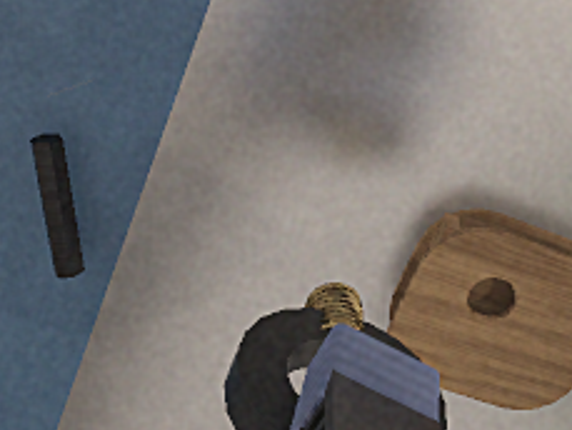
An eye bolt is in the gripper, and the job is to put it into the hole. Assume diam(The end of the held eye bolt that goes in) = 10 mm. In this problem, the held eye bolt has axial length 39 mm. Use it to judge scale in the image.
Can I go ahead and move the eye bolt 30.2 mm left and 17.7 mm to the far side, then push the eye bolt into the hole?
No. That move goes the wrong way. Swing the eye bolt's tail end 5° left and 3° to the near side, pivoting on its tip. Shift the eye bolt 30.2 mm right and 17.7 mm to the far side. Then push it straight in.
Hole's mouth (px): (491, 299)
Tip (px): (333, 304)
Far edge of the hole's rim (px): (492, 320)
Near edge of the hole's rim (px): (490, 278)
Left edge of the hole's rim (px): (467, 301)
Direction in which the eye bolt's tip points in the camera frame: [-0.16, -0.41, 0.90]
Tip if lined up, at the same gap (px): (507, 371)
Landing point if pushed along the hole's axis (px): (339, 238)
